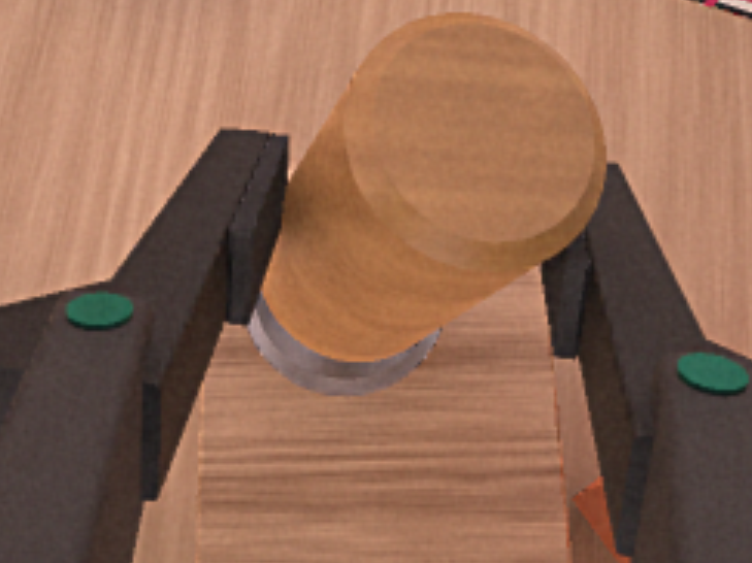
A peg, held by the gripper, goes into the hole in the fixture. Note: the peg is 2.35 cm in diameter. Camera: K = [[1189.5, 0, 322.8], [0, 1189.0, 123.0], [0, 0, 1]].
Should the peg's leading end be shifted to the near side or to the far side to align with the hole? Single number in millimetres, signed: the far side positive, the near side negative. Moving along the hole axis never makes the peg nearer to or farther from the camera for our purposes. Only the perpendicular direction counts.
1
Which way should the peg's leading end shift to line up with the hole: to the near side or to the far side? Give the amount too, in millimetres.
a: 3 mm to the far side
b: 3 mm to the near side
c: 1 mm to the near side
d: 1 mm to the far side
d
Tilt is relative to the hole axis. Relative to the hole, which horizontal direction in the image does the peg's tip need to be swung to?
Right
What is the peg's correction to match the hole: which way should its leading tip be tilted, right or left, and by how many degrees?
Right, 12 degrees
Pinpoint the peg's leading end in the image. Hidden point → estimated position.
[350, 266]
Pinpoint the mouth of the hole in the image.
[344, 286]
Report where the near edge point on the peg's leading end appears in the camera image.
[339, 346]
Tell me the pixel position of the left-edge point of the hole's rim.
[254, 274]
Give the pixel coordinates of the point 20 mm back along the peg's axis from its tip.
[395, 220]
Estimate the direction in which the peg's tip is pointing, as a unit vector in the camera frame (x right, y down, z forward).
[-0.22, 0.35, 0.91]
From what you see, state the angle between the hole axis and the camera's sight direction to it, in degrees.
15
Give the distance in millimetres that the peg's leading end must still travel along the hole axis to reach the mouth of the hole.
13 mm
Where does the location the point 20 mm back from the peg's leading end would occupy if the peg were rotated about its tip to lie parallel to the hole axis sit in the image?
[357, 213]
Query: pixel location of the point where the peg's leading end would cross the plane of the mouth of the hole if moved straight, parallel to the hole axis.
[346, 294]
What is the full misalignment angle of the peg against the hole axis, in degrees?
12
